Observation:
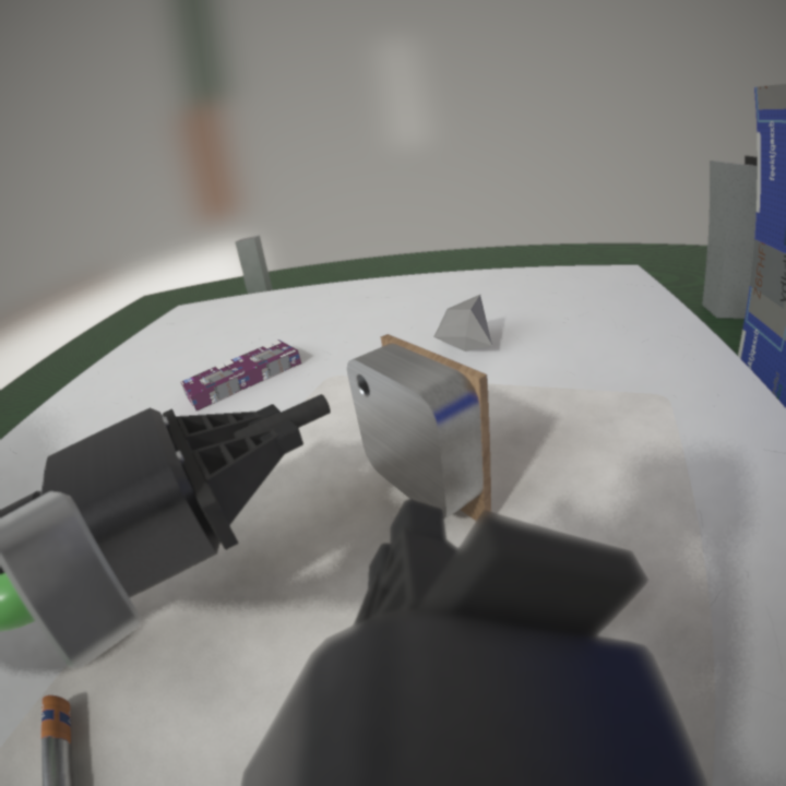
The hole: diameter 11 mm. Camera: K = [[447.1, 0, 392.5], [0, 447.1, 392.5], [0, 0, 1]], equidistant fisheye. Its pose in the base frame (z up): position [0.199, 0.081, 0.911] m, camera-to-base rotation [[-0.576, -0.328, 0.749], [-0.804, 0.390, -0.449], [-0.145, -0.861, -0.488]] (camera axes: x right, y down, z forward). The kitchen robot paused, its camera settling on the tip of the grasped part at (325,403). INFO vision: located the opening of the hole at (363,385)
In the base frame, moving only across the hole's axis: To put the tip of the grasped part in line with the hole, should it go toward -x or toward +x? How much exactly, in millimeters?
0.2 mm +x
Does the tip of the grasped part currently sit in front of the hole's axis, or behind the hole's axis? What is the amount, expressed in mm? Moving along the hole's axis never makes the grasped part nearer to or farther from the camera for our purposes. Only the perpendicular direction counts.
0.1 mm in front
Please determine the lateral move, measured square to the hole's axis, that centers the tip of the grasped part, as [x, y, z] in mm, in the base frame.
[0.2, 0.0, 0.2]
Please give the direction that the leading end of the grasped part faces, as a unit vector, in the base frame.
[-0.01, -1.00, 0.00]
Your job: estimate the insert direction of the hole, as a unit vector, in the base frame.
[0.00, -1.00, 0.00]
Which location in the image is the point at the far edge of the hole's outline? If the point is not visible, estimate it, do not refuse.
(358,387)
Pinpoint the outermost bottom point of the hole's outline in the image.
(367,396)
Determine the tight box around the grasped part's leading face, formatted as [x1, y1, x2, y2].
[319, 393, 330, 413]
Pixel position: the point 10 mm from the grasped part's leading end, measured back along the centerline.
(306,412)
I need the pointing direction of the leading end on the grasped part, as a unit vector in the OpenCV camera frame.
[0.81, -0.38, 0.44]
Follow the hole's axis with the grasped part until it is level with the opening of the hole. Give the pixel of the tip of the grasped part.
(363,386)
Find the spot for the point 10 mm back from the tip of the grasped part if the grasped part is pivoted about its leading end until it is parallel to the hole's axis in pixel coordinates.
(306,412)
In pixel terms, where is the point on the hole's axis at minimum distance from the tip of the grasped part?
(324,403)
